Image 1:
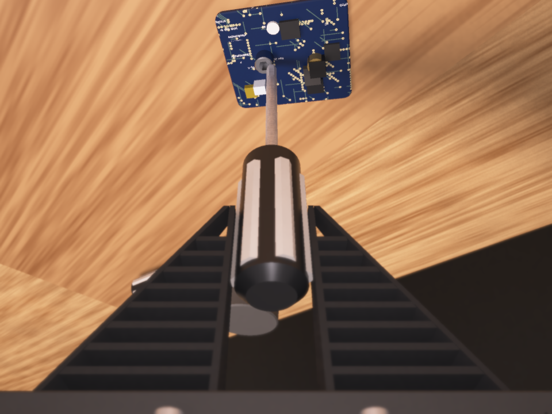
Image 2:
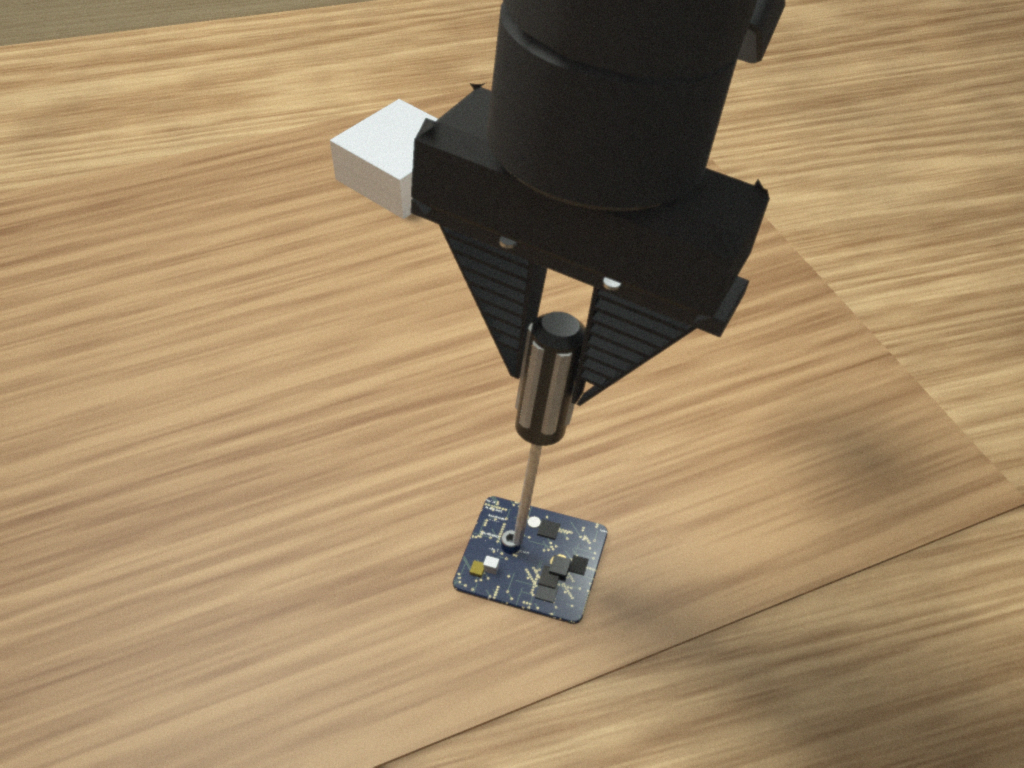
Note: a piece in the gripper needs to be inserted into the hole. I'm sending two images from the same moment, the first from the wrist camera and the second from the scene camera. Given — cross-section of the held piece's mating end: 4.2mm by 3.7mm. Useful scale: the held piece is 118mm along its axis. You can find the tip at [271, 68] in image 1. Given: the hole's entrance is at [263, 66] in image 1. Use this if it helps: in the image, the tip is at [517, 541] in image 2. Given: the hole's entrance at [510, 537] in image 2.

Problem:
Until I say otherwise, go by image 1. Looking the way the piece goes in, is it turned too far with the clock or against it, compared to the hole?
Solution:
With it

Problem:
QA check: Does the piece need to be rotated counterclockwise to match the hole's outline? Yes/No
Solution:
Yes

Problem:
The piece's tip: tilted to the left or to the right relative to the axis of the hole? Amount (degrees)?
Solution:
3 deg left

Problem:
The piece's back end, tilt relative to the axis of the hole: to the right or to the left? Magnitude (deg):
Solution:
3 deg right

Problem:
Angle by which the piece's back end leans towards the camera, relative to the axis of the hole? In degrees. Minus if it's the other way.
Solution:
+7

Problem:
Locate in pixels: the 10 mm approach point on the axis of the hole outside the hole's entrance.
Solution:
[262, 79]

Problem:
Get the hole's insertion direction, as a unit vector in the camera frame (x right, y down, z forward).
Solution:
[0.06, -0.77, 0.64]

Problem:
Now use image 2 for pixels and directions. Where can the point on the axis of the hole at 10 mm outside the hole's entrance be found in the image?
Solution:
[511, 524]

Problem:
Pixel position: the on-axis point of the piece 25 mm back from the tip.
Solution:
[525, 503]

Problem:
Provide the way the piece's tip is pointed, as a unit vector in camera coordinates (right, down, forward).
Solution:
[-0.12, 0.71, 0.69]

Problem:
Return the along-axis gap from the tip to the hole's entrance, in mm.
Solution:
0.4

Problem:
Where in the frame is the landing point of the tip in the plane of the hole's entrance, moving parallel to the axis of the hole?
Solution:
[517, 542]

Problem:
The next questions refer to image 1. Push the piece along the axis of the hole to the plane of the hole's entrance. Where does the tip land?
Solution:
[271, 67]
